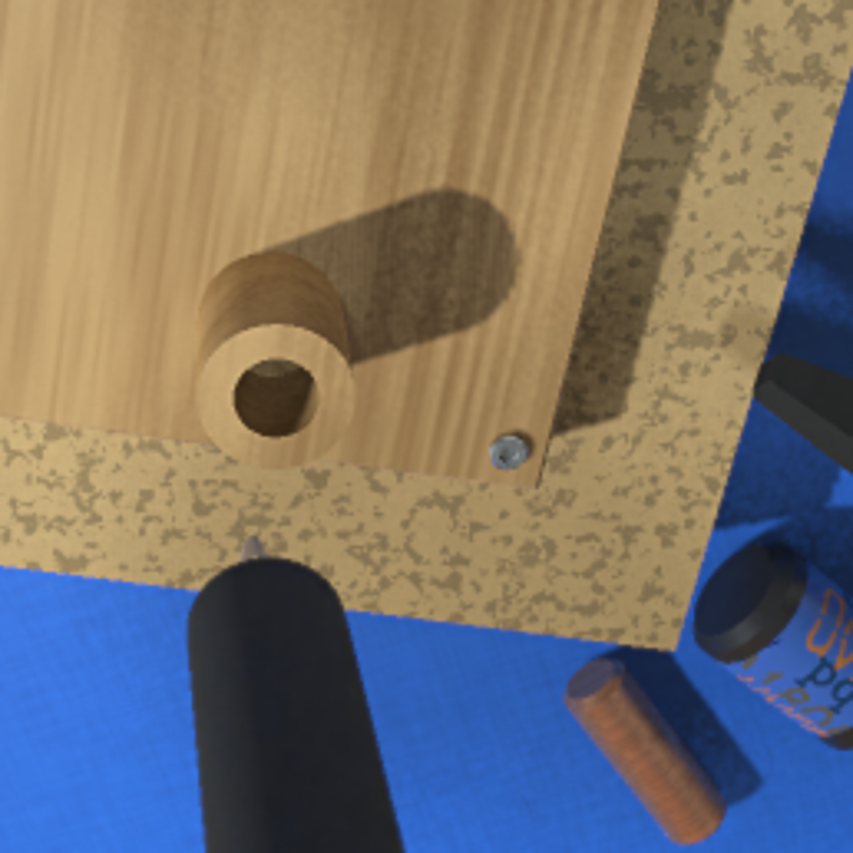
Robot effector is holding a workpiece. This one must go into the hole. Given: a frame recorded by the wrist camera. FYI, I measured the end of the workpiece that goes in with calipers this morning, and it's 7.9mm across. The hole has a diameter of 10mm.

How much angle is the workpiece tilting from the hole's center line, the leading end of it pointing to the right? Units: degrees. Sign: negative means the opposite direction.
-3
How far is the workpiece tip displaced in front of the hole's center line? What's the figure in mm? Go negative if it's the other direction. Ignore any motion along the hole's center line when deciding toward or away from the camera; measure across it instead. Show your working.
Leading end at (252, 543), hole at (276, 398)
Gap along the axis ≈ 42.8 mm
Pushed straight in, it lands at (244, 364)
Its miss has a component of 35.9 px toward the viewer
Scale that way ≈ 8.02 px/mm
Offset = 35.9 / 8.02 = 4.5 mm
Answer: 4.5
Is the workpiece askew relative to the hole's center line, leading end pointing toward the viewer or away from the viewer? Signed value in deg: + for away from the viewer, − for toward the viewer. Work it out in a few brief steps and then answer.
If it were straight, the workpiece would be seen about 29° from end-on
It's seen about 24° from end-on
Its rear end leans 29 - 24 = 5° toward the viewer, so its leading end points away from the viewer
Answer: 5
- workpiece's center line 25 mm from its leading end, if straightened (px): (258, 684)
